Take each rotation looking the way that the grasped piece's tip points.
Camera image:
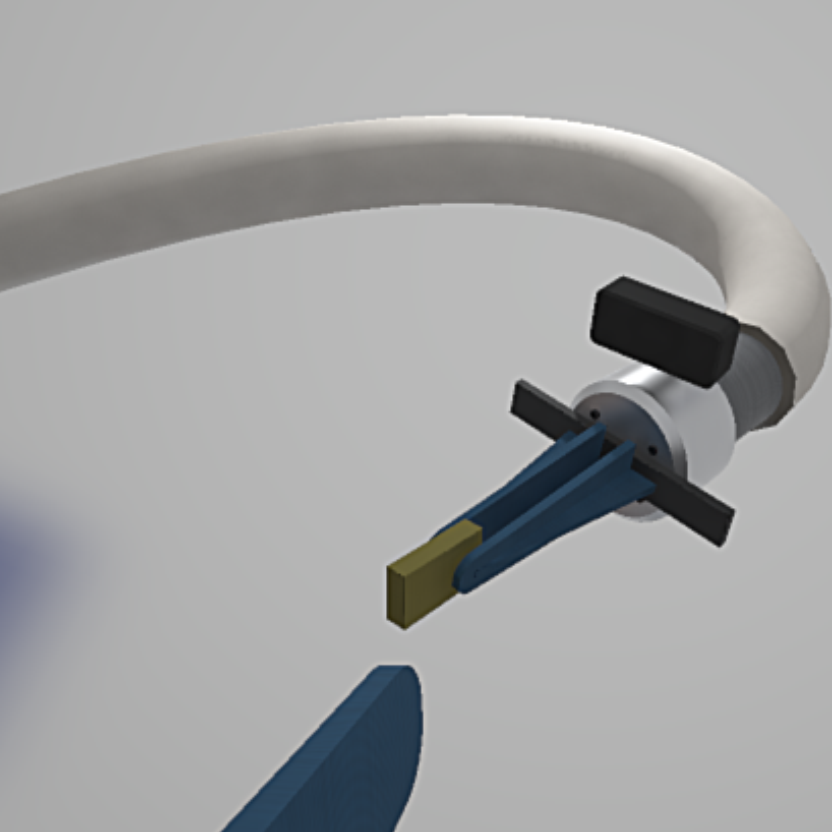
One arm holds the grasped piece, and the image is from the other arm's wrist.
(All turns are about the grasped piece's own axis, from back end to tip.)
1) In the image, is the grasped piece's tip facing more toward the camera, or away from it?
toward

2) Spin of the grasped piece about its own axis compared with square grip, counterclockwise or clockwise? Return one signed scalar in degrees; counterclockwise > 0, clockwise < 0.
-10

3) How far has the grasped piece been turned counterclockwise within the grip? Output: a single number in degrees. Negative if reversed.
-10
